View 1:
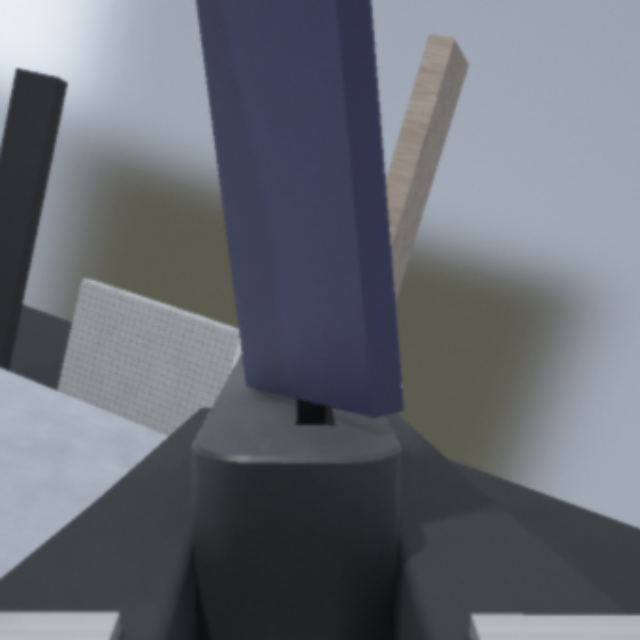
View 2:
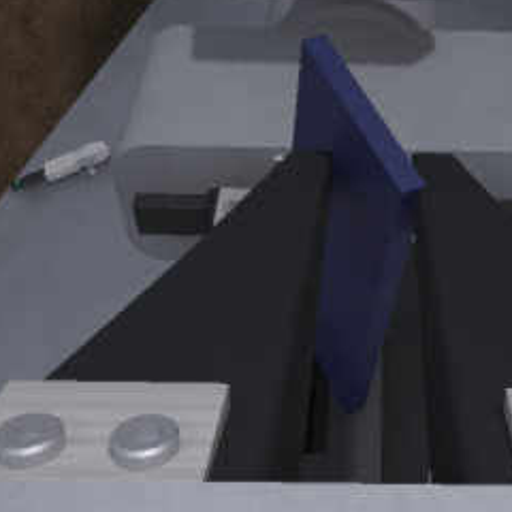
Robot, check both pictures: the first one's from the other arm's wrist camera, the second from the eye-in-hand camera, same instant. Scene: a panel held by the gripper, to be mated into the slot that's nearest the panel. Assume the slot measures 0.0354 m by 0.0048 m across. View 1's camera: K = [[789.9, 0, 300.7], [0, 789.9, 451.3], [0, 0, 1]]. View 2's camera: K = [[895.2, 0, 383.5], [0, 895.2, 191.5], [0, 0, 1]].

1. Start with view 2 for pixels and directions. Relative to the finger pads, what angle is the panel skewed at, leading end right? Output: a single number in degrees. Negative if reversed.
-7
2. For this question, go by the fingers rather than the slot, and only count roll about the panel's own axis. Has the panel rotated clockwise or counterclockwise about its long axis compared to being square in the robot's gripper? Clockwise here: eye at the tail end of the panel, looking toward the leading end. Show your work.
Across its leading end, its midline runs from [311, 348] to [328, 341]
Square in the fingers, that would run from [310, 344] to [329, 345]
So it's rolled about 28° counterclockwise
Answer: Counterclockwise
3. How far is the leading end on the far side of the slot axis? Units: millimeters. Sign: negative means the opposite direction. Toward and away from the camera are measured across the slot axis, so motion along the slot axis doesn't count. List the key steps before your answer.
View 2: leading end at [320, 344], slot at [318, 375]
View 1: leading end at [314, 397], slot at [313, 398]
Let g be the gap along the axis, d the offset away from view 2's camera, and s the offset to the right in view 2
s ≈ 0.7 mm
In view 2 it looks 6.6 mm out along the axis: 0.46 g + 0.89 d = 6.6
In view 1 it looks 0.2 mm out along the axis: 0.98 g - 0.18 d - 0.02 s = 0.2
Solving: g = 1.4 mm, d = 6.7 mm
Answer: +6.7
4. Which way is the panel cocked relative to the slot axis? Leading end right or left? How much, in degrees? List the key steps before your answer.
Leading end at [320, 344]
50 mm back along its center line: [344, 206]
If it were straight, that would be at [310, 206]
The difference has a component of 33.3 px right
At about 5.65 px/mm, that's 33.3 / 5.65 = 5.9 mm
Its tail end leans asin(5.9 / 50) = 7° that way, so its leading end points left
Answer: 7° left
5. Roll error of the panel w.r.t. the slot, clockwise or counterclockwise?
Counterclockwise
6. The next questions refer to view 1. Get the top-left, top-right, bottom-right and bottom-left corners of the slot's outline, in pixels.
[296, 378], [325, 379], [335, 425], [295, 425]
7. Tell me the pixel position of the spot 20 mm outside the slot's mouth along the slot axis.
[314, 253]
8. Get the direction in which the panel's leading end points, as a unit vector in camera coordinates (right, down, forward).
[0.11, 0.96, 0.25]
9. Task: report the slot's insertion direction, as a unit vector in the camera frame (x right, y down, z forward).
[-0.01, 0.97, 0.25]
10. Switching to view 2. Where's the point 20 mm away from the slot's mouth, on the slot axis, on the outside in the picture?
[315, 329]
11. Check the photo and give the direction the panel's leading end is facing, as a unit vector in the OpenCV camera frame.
[-0.14, 0.62, 0.77]
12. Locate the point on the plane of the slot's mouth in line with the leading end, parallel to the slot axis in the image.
[320, 348]
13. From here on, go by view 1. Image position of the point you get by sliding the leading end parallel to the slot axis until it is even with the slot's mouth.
[314, 408]
